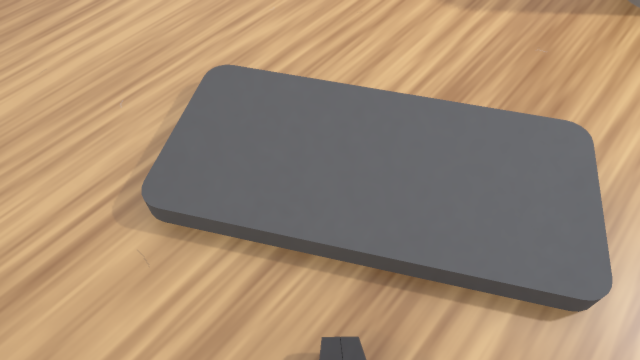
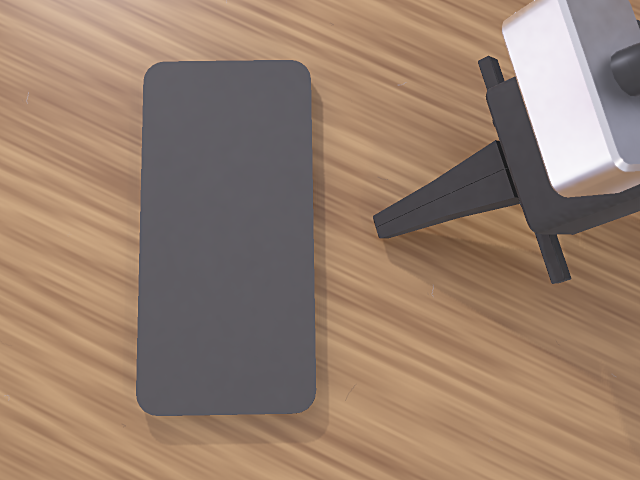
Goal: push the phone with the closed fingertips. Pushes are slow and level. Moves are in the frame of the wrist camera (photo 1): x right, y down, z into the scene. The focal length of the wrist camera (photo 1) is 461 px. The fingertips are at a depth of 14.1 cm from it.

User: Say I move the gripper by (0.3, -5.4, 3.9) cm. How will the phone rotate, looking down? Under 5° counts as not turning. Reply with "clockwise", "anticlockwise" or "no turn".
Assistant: clockwise
